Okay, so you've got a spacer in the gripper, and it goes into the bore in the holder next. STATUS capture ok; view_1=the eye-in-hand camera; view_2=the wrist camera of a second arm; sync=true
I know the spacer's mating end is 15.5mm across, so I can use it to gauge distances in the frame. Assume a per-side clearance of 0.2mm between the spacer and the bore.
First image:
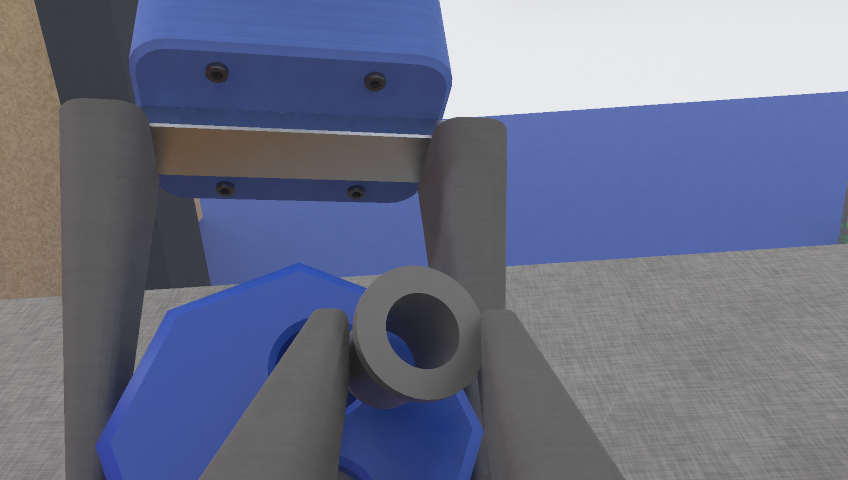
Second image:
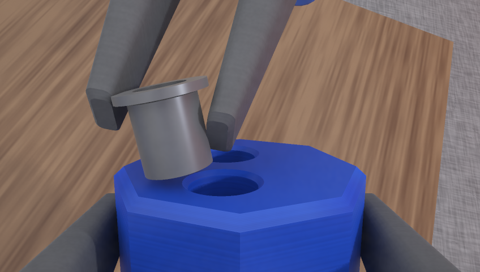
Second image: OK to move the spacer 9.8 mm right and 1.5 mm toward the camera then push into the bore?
Not yet. Swing the spacer's rear end 11° right, pivoting on its leading end. Then make that move, and guide it straight in.
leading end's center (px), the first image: (382, 363)
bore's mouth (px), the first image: (322, 366)
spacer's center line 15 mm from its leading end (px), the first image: (414, 337)
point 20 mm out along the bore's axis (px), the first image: (331, 329)
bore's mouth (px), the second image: (223, 181)
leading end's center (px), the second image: (179, 167)
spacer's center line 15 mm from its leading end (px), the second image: (163, 102)
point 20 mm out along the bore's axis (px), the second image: (222, 92)
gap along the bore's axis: 3.1 mm
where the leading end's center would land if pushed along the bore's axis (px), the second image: (179, 180)
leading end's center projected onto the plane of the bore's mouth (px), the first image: (379, 368)
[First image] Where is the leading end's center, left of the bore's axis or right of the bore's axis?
right
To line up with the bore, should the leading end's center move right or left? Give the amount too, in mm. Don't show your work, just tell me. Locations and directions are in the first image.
left, 9.4 mm
